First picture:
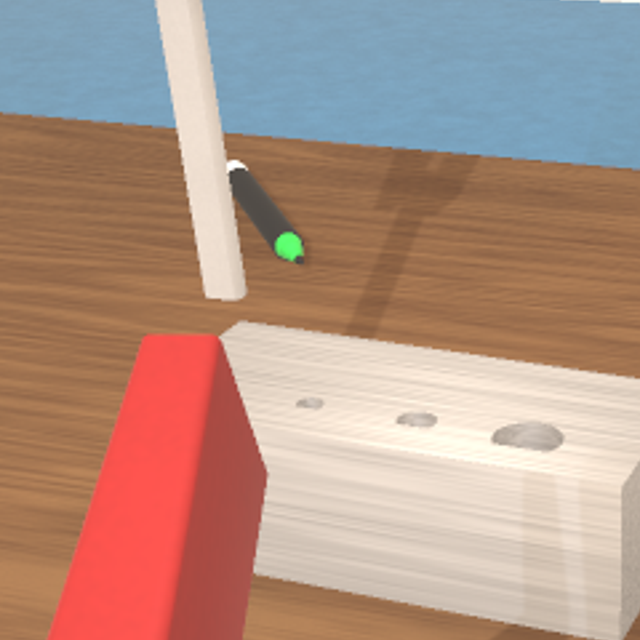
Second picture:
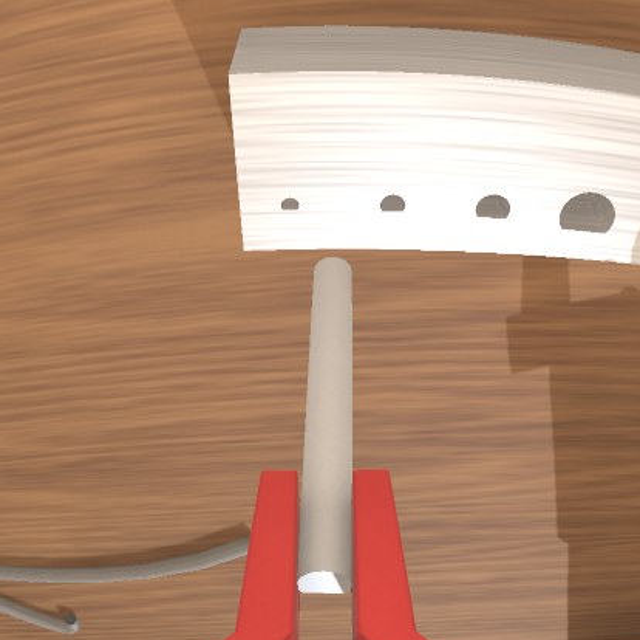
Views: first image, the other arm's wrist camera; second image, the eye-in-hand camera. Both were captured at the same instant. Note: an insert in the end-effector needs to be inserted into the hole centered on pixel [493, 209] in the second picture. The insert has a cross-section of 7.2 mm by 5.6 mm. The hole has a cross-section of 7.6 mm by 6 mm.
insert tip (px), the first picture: (226, 294)
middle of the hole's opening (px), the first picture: (416, 420)
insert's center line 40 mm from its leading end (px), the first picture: (189, 66)
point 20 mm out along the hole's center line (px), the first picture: (410, 317)
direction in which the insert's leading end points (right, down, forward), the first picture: [0.03, 0.87, 0.50]
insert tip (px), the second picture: (332, 272)
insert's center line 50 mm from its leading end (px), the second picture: (327, 477)
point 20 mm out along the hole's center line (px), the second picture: (511, 262)
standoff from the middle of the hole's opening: 21 mm
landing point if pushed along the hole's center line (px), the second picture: (330, 216)
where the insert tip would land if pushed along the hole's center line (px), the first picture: (239, 400)
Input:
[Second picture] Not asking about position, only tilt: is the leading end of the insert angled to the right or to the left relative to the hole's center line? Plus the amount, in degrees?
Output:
right, 2.1°
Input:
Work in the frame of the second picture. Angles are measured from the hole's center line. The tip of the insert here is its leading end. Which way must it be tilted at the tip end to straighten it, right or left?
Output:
left
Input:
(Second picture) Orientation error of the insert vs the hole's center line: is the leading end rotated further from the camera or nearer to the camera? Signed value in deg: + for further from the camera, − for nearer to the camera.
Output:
-0.1
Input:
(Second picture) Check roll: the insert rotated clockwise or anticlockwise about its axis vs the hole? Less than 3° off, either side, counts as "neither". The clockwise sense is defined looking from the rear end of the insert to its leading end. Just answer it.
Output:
neither
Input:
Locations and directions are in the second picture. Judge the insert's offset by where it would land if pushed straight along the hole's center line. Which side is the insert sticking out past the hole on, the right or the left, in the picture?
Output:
left
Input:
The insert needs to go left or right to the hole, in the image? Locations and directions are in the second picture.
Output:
Right
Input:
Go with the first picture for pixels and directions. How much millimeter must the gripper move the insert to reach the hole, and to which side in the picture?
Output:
31 mm to the right
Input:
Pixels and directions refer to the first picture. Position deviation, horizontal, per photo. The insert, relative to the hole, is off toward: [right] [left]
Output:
Left
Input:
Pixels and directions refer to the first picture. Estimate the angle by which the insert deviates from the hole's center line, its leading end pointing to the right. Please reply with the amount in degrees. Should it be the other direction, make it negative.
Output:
2.0
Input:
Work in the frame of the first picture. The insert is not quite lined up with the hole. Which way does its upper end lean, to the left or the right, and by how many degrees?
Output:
To the left, 2.0°
